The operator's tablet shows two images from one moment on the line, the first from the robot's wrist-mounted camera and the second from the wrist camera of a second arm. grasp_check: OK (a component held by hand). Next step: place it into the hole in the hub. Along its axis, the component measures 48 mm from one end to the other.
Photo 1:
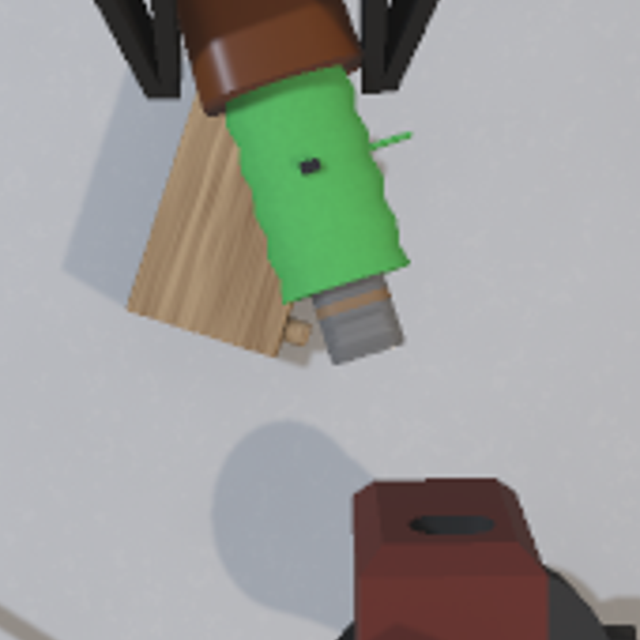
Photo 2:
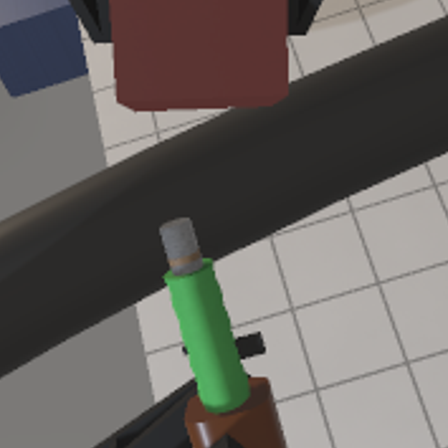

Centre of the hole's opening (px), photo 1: [451, 524]
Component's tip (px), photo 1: [369, 355]
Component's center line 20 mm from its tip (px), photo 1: [307, 161]
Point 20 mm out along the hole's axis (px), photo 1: [449, 328]
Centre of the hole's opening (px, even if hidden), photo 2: [171, 95]
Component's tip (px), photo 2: [174, 222]
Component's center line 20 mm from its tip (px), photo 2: [212, 349]
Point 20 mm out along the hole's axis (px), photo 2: [178, 216]
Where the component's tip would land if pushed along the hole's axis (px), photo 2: [168, 112]
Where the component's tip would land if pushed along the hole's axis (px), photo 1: [372, 527]
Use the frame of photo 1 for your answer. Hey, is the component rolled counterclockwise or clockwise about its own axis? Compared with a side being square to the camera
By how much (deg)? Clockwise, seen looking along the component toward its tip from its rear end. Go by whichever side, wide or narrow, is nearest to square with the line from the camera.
1.1° counterclockwise
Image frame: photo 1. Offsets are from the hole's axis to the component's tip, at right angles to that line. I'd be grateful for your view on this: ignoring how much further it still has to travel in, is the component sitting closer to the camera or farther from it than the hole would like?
closer
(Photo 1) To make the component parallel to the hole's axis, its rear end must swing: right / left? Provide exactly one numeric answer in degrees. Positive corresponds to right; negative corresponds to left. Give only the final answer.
+16.9
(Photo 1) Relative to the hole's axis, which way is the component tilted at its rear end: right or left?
Left
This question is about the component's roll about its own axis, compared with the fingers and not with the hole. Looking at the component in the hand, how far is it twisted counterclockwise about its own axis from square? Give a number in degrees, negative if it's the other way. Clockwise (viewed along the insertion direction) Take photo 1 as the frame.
-2.1
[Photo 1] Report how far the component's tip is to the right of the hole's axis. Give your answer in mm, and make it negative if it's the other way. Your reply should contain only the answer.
-7.8
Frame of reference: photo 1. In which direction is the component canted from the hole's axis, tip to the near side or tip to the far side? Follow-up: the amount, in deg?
13.9° to the near side
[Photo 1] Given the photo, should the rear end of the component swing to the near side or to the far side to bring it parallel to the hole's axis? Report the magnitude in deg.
13.9° to the near side
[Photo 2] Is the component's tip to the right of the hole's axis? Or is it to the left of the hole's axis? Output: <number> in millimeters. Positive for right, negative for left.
-0.6
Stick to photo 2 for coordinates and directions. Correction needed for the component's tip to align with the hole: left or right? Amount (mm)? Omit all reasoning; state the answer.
0.6 mm right
